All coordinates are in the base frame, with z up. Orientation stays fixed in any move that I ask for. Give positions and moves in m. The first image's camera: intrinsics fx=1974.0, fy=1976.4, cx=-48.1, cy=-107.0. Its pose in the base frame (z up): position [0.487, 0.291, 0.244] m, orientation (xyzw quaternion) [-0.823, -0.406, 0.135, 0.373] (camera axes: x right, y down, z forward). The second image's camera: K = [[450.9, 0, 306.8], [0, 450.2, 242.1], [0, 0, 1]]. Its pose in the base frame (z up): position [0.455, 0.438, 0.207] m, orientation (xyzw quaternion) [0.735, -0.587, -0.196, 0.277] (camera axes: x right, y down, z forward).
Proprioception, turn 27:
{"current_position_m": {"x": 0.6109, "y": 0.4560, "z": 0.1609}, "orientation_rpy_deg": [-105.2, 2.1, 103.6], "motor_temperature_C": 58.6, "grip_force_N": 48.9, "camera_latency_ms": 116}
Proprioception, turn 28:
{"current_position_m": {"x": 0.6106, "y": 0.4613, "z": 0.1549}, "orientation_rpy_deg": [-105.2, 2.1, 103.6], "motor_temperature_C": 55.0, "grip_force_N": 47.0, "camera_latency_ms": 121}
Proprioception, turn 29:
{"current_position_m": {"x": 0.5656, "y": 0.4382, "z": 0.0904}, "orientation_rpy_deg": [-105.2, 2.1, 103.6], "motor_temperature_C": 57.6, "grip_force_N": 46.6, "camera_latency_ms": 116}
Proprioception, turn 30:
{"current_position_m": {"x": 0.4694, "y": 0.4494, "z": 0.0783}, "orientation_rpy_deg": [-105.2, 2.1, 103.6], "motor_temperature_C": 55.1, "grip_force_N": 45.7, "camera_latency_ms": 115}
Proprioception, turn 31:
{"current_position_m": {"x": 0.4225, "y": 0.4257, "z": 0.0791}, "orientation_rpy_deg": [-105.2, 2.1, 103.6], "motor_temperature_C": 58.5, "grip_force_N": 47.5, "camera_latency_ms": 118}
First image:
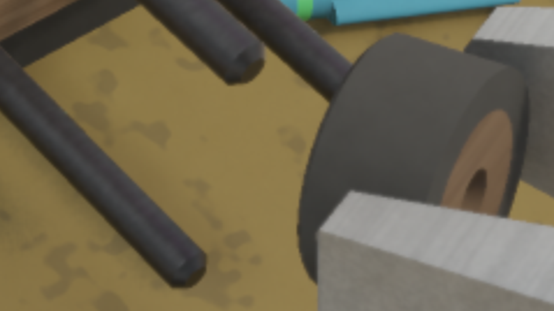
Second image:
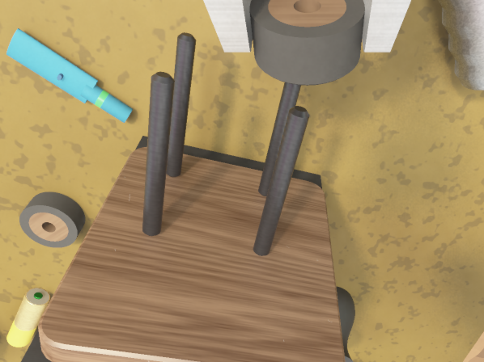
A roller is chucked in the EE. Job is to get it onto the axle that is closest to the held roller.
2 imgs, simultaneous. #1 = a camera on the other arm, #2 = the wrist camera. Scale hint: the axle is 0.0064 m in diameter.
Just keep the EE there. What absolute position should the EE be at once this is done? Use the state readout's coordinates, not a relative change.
{"x": 0.4225, "y": 0.4257, "z": 0.0791}
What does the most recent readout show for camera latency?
118 ms
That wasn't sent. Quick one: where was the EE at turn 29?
{"x": 0.5656, "y": 0.4382, "z": 0.0904}
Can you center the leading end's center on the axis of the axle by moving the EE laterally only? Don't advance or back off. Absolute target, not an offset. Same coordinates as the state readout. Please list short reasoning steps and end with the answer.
Now at {"x": 0.4225, "y": 0.4257, "z": 0.0791}
Move by {"x": -0.0001, "y": -0.0021, "z": 0.0014}
x: 0.4225 - 0.0001 = 0.4224
y: 0.4257 - 0.0021 = 0.4236
z: 0.0791 + 0.0014 = 0.0805
Final answer: {"x": 0.4224, "y": 0.4236, "z": 0.0805}
